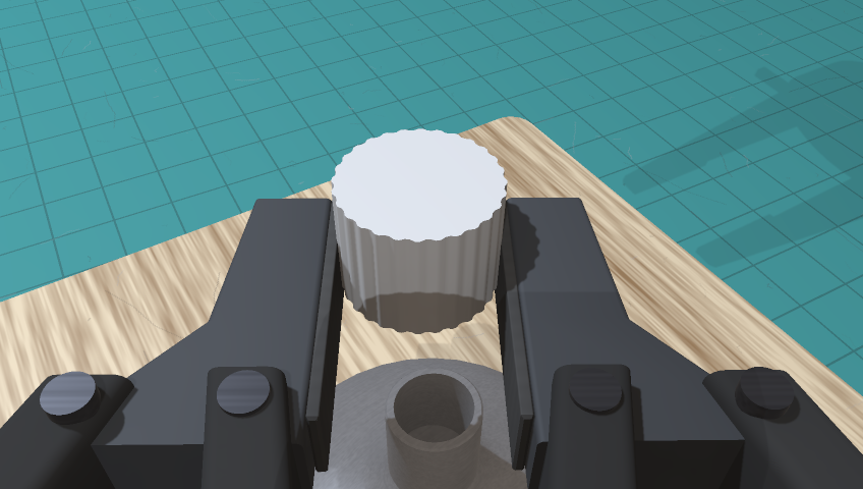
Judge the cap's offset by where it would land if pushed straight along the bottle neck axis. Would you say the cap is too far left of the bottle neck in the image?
Yes

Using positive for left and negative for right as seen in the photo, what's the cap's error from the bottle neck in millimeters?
+2 mm
